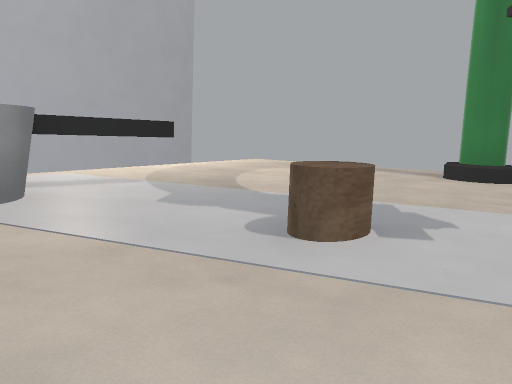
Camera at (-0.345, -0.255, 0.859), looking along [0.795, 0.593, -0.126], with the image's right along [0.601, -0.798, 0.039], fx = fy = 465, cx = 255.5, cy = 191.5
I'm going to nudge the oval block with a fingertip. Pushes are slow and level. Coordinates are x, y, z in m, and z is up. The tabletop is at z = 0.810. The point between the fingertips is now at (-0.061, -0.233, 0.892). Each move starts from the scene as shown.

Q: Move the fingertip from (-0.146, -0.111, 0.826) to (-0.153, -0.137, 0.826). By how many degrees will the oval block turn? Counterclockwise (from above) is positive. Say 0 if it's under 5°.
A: 33

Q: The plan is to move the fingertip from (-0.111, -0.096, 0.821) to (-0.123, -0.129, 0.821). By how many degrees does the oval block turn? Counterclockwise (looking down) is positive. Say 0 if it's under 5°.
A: 0

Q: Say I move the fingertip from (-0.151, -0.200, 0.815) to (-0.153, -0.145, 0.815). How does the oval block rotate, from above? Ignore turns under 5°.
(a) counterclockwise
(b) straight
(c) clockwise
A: c

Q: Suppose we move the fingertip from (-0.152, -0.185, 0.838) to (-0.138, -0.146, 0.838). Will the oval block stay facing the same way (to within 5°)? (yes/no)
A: no

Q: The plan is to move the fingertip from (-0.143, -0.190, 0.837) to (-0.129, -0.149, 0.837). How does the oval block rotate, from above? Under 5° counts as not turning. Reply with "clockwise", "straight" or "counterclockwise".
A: straight
